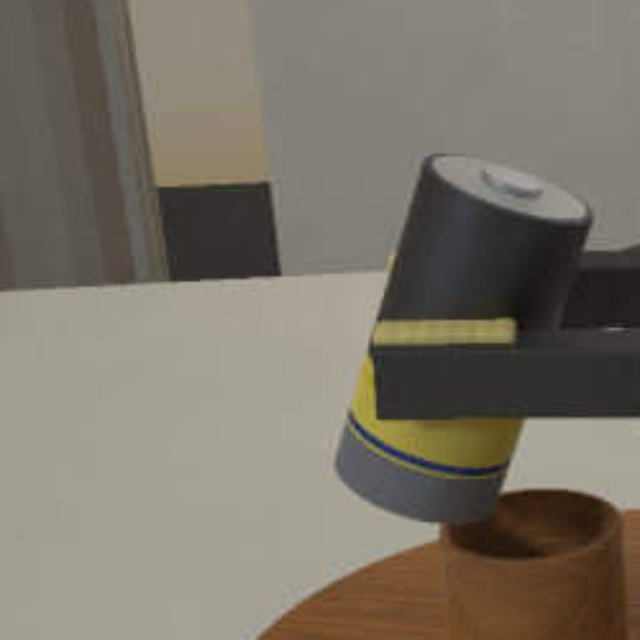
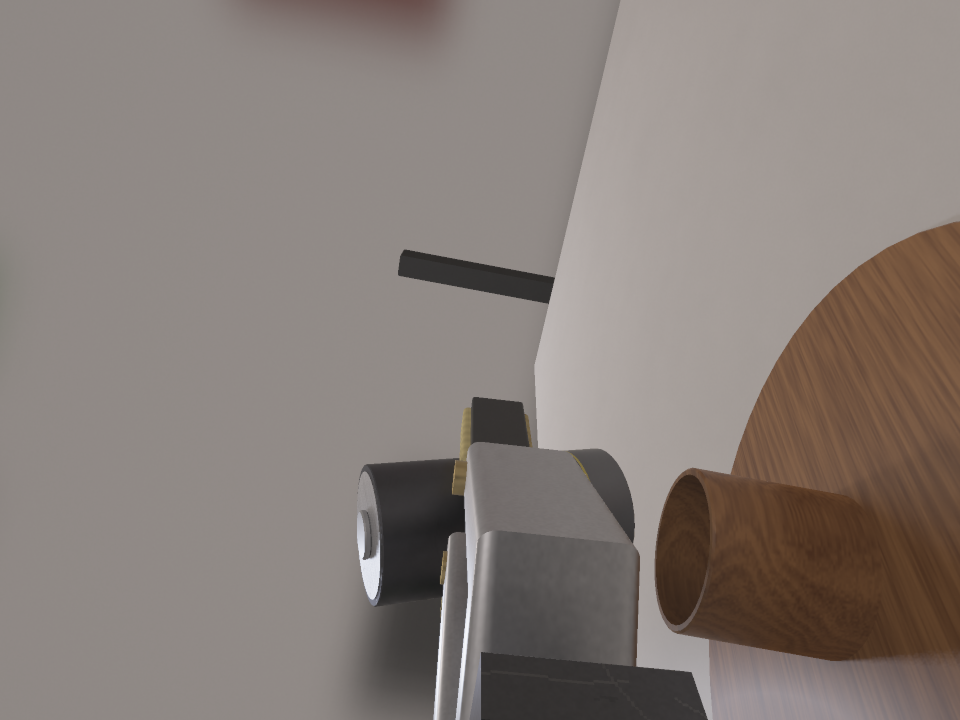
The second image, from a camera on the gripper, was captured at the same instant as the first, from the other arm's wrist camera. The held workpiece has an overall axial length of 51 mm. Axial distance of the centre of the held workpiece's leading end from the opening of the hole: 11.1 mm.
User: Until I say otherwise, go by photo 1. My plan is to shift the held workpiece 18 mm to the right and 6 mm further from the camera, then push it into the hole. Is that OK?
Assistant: No. Tilt the held workpiece's rear end 21° to the left and 4° further from the camera, pivoting on its tip. Then make that move, and slide it straight in.
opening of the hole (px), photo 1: (531, 523)
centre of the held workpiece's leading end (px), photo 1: (415, 483)
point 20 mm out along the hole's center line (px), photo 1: (522, 408)
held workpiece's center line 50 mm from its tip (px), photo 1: (510, 186)
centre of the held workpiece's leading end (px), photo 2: (602, 509)
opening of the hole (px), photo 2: (680, 547)
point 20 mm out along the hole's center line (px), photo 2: (574, 528)
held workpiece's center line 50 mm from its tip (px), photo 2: (367, 534)
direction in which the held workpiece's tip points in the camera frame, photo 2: [0.94, -0.02, 0.33]
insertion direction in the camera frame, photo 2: [0.98, 0.18, 0.02]
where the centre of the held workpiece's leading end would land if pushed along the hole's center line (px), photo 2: (653, 519)
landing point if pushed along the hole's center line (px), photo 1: (421, 547)
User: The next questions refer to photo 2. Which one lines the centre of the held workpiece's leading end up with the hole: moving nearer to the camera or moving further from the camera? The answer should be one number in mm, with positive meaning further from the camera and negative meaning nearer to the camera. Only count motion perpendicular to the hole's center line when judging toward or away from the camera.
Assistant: -18
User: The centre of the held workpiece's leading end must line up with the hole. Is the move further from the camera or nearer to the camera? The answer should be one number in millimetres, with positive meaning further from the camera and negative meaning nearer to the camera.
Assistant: -18
